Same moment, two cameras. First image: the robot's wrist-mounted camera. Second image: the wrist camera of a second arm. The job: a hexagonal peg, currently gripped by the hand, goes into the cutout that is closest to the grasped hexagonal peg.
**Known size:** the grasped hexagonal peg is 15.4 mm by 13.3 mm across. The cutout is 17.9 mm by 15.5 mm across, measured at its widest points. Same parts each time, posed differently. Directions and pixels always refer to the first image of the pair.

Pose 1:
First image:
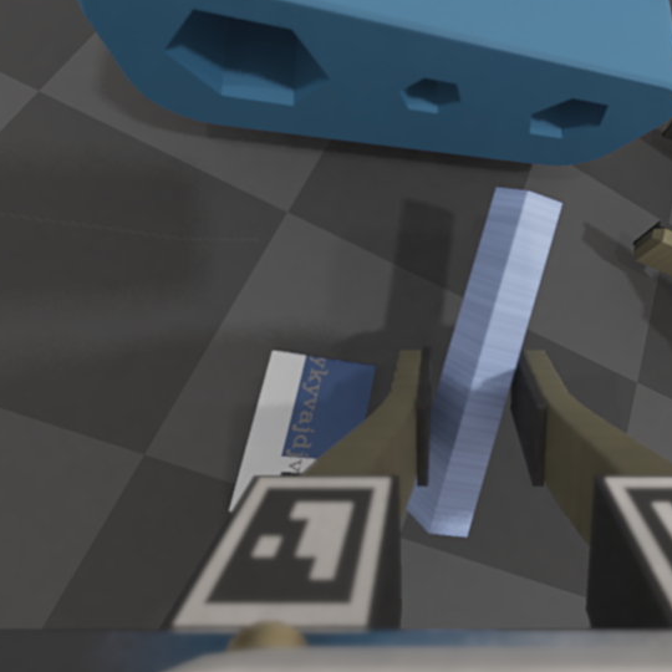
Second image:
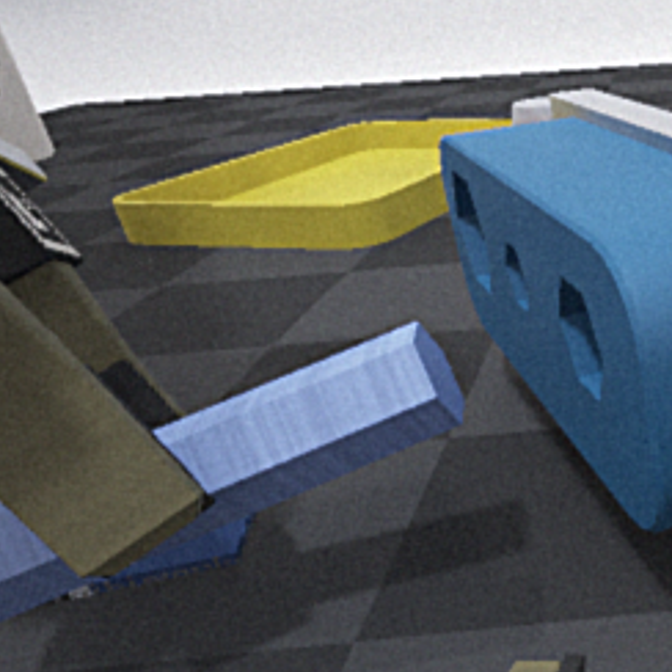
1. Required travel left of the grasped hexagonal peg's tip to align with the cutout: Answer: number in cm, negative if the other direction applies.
-0.93

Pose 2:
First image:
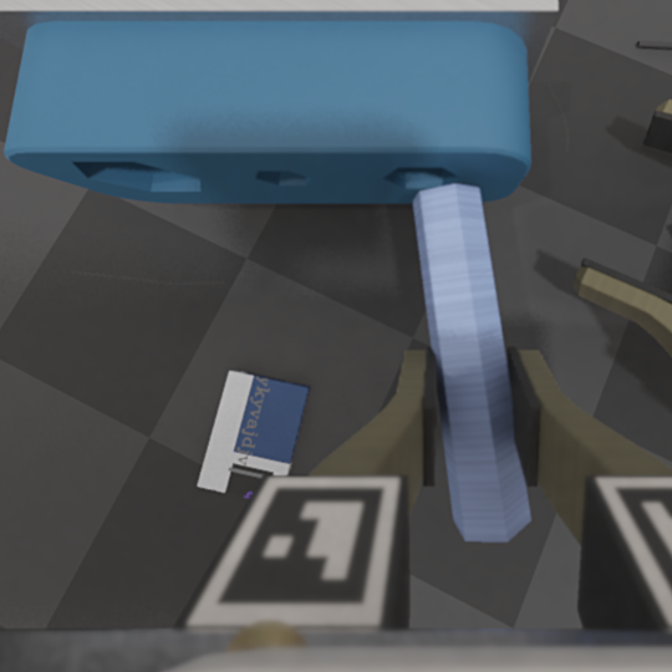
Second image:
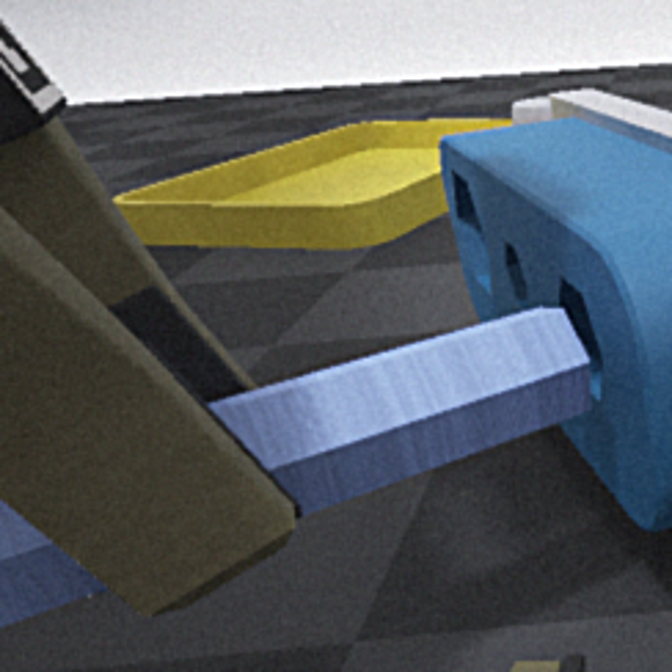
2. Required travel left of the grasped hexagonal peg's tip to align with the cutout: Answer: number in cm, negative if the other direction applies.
0.51

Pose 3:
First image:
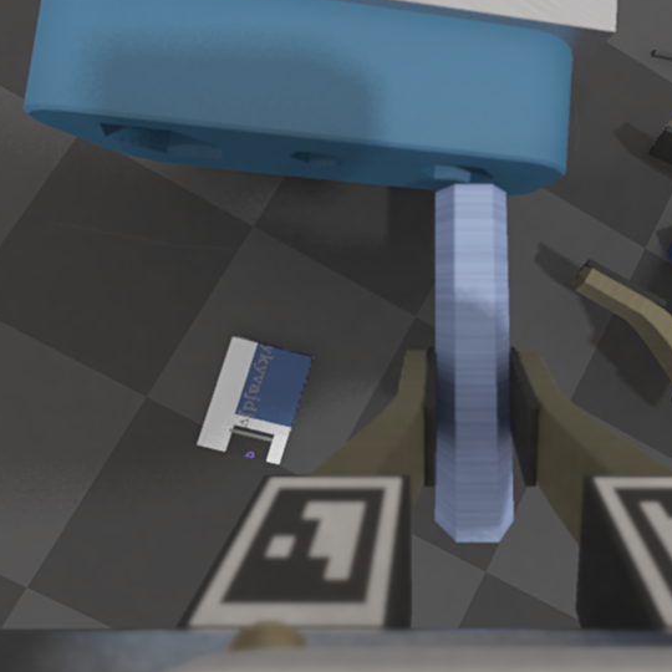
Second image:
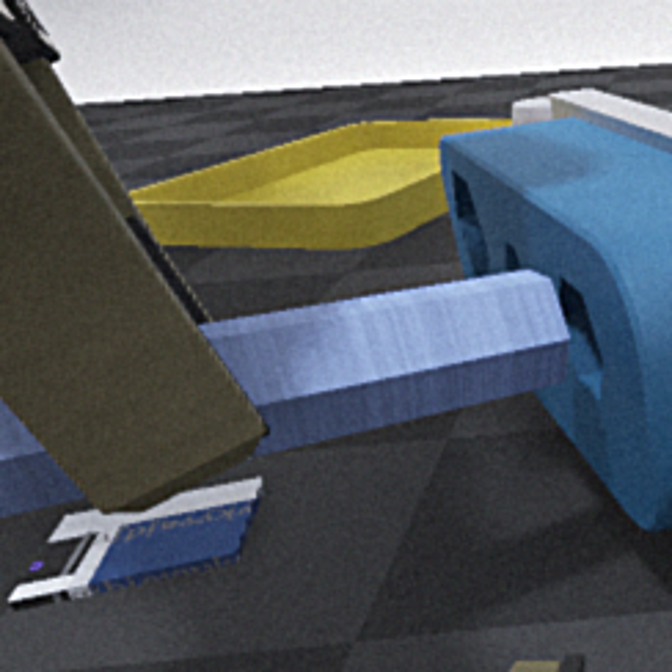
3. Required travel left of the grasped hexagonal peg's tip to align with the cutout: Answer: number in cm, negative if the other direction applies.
0.35

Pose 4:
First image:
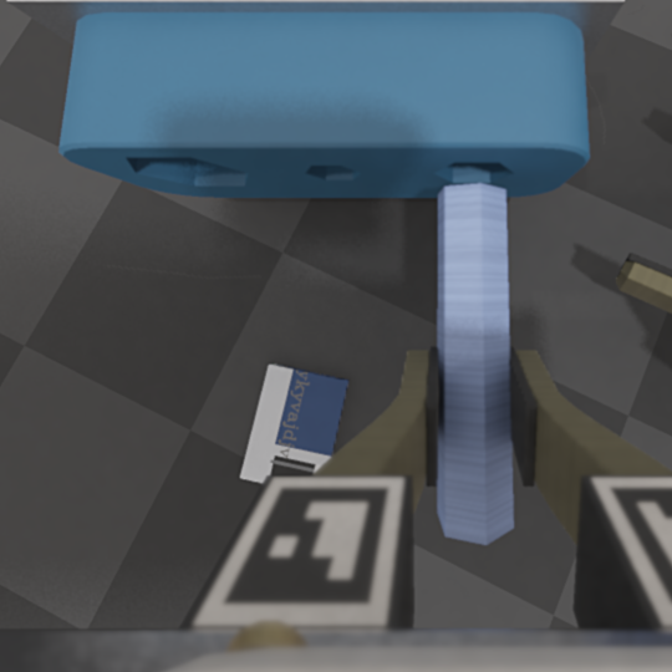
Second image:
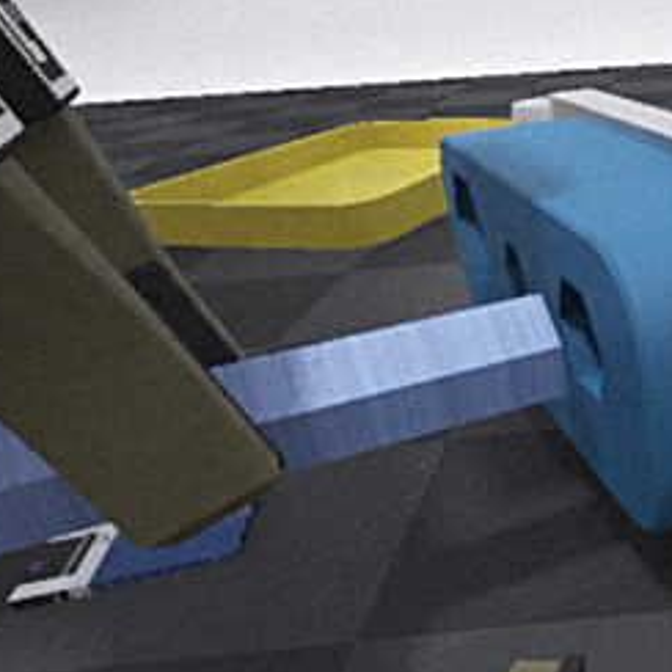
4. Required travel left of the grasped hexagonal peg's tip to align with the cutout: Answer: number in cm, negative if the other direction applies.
-0.08

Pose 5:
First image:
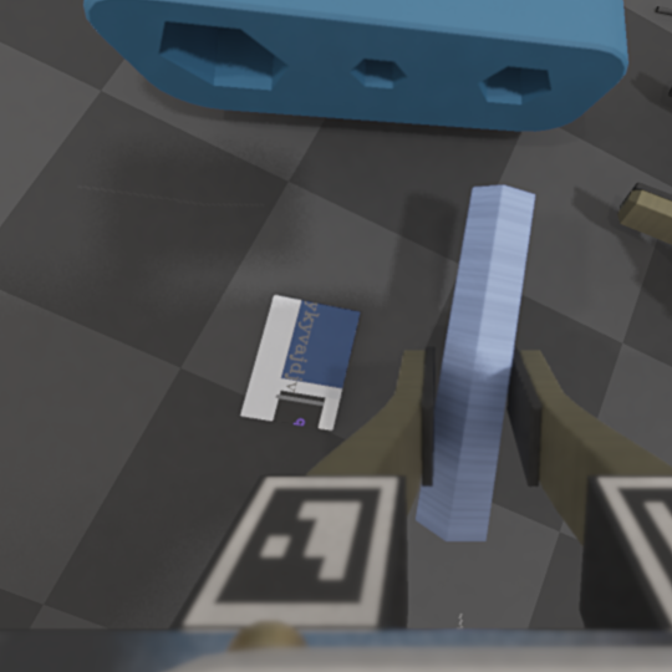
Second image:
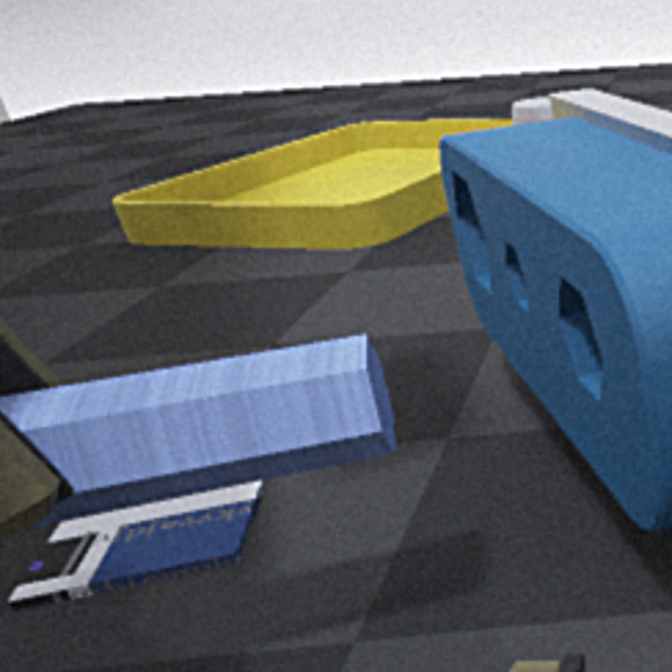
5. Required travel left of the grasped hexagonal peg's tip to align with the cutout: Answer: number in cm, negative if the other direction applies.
-0.33

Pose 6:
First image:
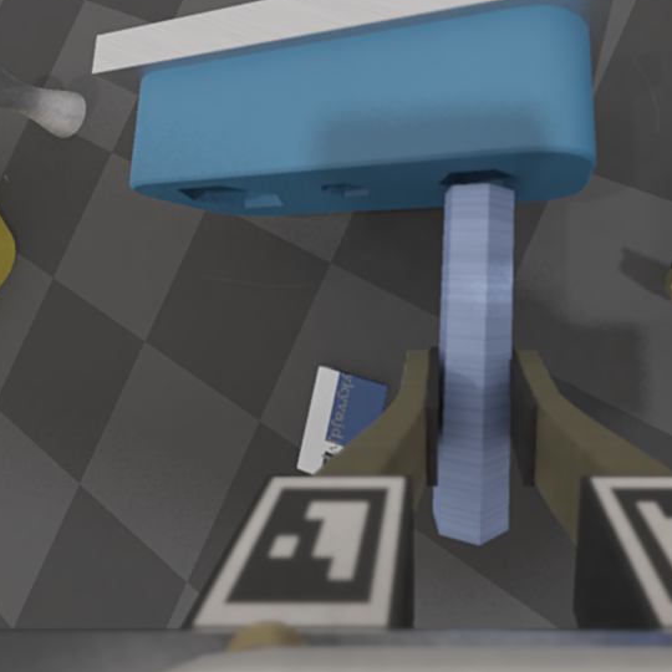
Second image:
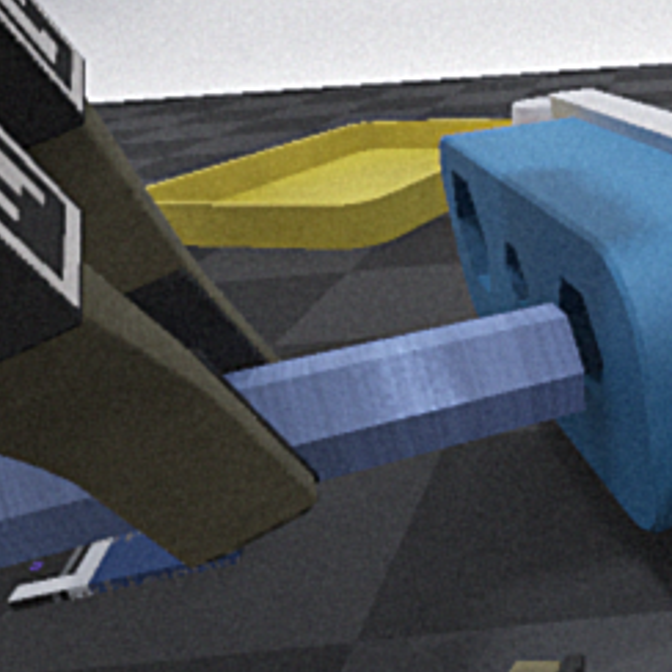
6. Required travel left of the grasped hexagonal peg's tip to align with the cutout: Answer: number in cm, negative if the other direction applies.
0.00
